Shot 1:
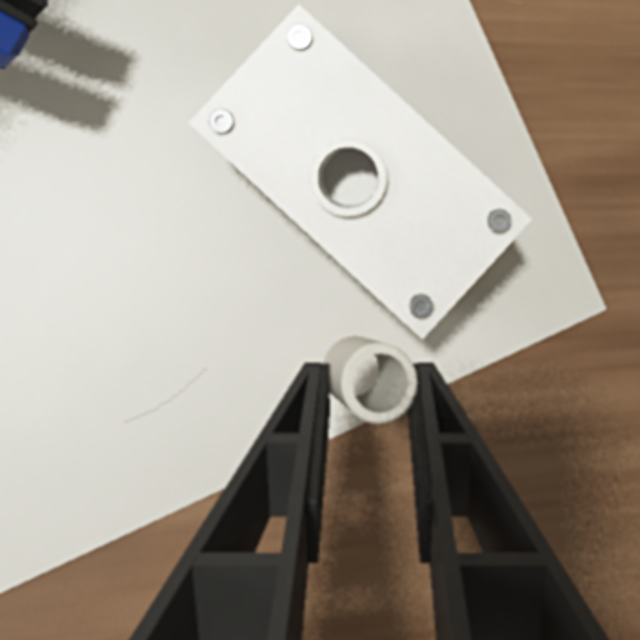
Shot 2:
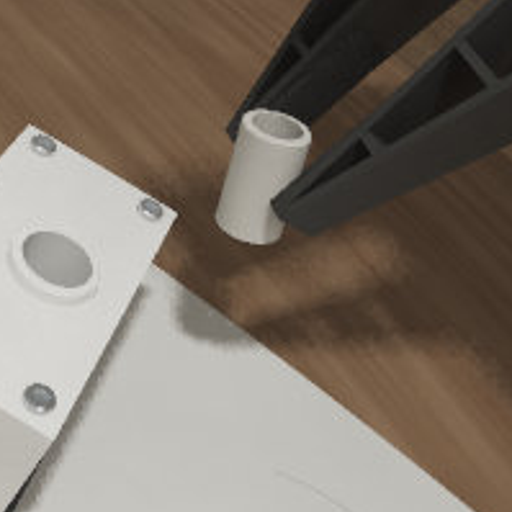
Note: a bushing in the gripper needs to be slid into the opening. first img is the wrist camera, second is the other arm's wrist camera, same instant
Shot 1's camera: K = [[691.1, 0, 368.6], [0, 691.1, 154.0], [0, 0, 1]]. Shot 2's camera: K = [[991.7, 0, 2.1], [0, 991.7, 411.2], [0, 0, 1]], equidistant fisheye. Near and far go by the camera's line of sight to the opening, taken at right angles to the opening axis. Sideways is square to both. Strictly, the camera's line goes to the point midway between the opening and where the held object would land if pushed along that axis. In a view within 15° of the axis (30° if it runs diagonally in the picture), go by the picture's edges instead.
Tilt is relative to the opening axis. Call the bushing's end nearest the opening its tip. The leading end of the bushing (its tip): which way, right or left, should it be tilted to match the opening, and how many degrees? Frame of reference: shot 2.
Left, 16°
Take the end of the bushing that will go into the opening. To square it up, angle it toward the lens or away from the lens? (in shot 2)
Away from the lens
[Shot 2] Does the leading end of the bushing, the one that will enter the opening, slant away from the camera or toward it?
toward
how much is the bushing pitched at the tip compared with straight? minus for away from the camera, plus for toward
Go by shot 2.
+2°
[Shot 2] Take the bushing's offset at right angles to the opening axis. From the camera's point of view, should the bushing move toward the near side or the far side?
Toward the near side.
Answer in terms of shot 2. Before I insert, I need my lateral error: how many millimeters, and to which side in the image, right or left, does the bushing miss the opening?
27.2 mm, right
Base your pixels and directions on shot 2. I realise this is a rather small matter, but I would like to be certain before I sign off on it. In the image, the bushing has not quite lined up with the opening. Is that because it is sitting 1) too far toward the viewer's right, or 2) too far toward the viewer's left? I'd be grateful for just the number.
1
